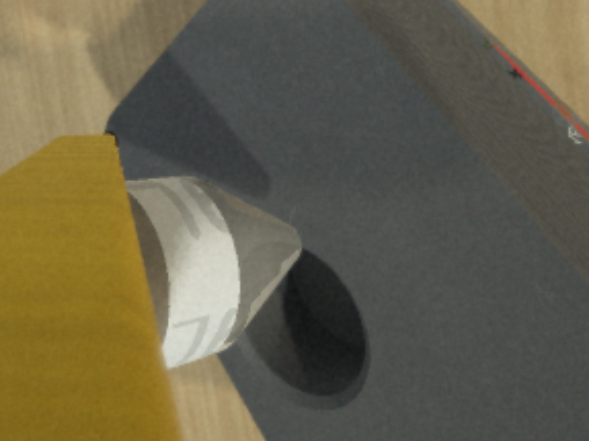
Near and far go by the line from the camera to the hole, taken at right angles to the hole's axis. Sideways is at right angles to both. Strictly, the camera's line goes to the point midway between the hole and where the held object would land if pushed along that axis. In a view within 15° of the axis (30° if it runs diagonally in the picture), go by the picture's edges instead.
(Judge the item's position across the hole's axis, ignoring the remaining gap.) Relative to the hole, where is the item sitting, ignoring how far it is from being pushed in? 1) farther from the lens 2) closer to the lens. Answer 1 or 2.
2

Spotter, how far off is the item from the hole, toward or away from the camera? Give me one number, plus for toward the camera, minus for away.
+20 mm

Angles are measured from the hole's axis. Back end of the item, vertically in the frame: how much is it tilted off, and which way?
11°, up

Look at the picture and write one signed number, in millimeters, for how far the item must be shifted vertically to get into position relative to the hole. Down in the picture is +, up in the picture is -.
+13 mm

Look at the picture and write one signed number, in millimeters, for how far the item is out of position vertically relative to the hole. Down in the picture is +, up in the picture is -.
-13 mm

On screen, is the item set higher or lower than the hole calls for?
higher
